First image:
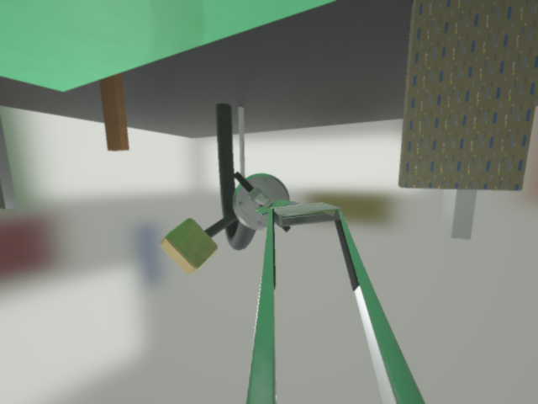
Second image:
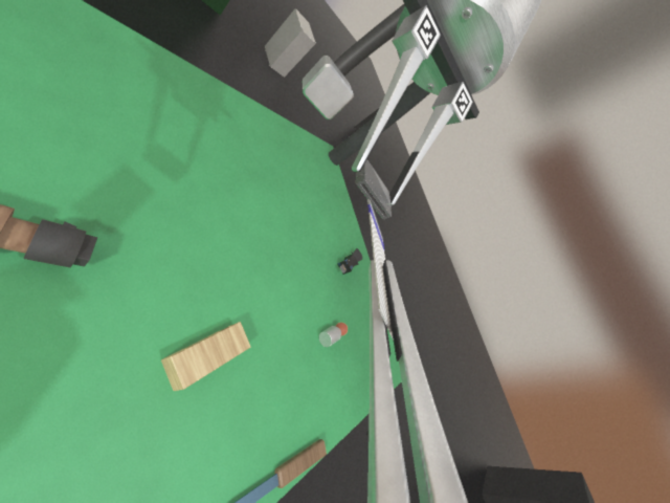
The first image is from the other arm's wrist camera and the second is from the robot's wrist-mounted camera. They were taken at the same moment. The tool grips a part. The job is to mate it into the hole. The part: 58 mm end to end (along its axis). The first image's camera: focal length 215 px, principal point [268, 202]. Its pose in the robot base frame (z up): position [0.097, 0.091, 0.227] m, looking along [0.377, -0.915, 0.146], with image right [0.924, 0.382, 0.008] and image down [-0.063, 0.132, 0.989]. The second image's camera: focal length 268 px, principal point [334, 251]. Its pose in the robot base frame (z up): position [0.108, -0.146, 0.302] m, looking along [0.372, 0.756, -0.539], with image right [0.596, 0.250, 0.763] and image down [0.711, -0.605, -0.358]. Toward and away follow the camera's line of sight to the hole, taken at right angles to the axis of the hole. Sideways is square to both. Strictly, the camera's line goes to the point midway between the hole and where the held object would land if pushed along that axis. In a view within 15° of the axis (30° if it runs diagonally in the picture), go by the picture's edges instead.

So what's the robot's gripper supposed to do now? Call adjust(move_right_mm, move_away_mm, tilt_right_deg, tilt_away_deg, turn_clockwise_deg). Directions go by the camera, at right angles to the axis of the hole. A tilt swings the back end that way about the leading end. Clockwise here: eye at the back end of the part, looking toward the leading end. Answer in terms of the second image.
adjust(-0.3, 4.8, -3, 3, -15)
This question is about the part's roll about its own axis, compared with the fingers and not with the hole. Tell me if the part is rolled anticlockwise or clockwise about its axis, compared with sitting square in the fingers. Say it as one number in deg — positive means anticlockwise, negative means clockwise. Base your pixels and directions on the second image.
23
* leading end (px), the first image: [282, 209]
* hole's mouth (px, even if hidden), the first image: [296, 209]
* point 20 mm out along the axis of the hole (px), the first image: [288, 205]
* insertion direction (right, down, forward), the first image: [0.15, 0.12, -0.98]
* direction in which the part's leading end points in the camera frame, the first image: [0.16, 0.04, -0.99]
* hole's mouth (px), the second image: [374, 200]
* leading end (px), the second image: [375, 219]
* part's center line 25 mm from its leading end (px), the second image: [379, 257]
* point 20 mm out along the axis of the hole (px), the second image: [375, 225]
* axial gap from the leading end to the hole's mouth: 20.9 mm
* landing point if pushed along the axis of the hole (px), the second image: [374, 193]
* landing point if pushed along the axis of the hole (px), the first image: [290, 215]
